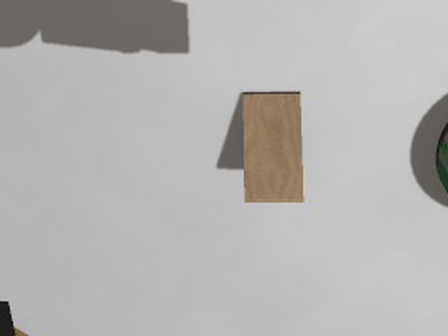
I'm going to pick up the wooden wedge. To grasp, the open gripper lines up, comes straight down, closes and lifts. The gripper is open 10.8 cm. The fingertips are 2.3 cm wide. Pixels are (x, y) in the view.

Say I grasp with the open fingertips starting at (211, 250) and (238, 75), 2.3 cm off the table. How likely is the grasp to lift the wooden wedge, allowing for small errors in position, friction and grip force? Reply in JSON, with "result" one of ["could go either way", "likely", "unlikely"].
{"result": "unlikely"}
